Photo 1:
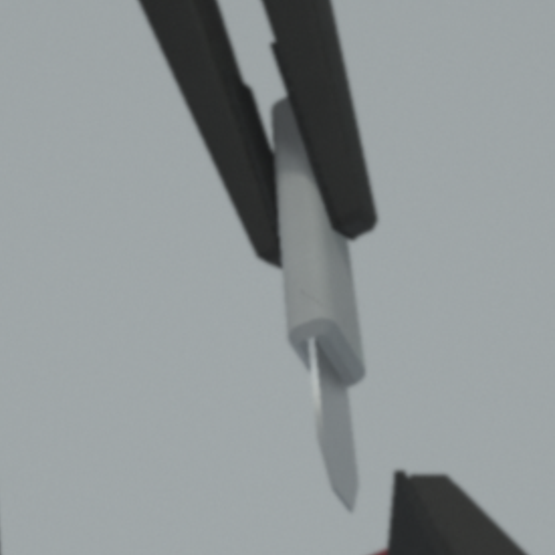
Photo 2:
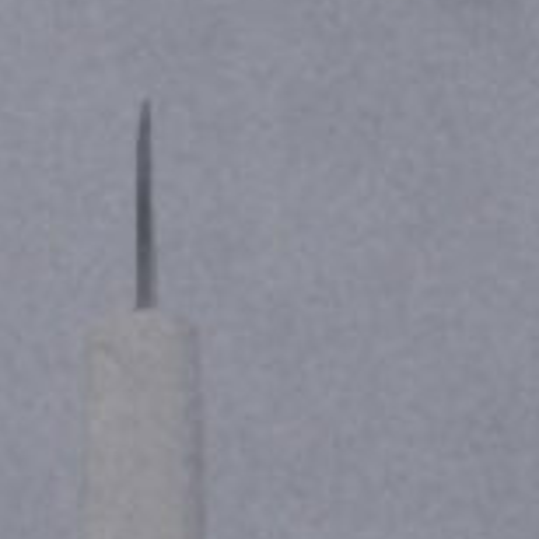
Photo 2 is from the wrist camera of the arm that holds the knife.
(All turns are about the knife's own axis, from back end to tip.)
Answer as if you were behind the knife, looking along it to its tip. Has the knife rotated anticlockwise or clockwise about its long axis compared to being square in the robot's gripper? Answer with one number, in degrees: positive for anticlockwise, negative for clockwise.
2
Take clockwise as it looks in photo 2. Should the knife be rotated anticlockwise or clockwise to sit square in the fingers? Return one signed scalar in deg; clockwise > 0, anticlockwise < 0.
2
